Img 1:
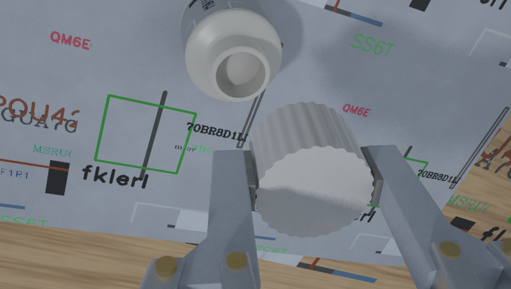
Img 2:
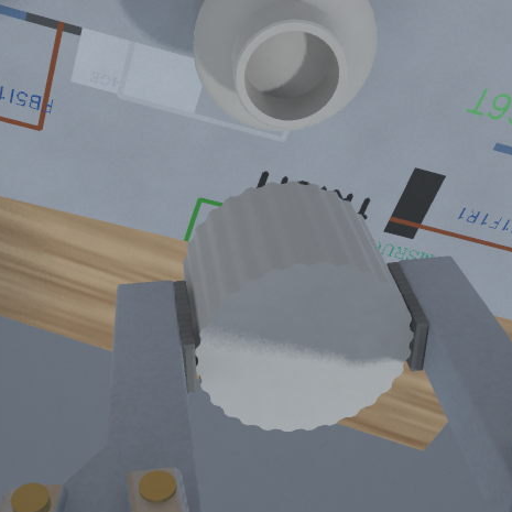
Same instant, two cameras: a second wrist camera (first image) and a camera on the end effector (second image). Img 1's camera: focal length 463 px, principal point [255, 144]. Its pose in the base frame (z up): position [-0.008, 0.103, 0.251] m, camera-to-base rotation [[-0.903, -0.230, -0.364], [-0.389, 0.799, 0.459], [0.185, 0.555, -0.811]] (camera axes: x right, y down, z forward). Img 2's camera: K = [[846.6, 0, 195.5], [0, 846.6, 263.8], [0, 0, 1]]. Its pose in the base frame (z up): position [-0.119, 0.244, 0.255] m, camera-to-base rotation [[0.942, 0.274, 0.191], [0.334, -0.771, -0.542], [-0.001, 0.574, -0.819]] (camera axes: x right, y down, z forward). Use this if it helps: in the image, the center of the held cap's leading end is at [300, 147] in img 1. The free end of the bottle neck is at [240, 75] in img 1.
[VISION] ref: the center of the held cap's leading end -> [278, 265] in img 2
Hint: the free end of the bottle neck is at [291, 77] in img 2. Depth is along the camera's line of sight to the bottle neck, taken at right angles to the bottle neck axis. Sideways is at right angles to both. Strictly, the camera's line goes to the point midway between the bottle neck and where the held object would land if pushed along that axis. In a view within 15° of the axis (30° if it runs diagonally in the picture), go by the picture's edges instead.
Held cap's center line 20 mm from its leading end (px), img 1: [312, 186]
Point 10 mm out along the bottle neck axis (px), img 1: [244, 85]
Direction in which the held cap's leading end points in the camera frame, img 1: [-0.09, -0.56, 0.82]
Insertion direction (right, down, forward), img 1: [-0.19, -0.56, 0.81]
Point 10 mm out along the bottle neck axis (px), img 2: [295, 94]
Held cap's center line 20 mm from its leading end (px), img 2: [299, 337]
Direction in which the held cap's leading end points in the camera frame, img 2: [-0.09, -0.56, 0.82]
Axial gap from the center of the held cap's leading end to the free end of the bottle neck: 68 mm
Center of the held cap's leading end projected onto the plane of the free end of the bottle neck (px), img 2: [256, 103]
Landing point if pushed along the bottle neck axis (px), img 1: [259, 61]

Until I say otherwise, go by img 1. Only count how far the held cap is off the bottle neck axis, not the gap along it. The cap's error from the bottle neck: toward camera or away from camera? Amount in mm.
Toward camera, 3 mm.

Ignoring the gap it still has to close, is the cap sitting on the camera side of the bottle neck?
Yes

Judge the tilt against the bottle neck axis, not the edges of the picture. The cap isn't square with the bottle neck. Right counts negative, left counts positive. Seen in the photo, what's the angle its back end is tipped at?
5.1°

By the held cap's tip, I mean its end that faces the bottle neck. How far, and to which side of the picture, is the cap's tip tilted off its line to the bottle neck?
5.1° to the right
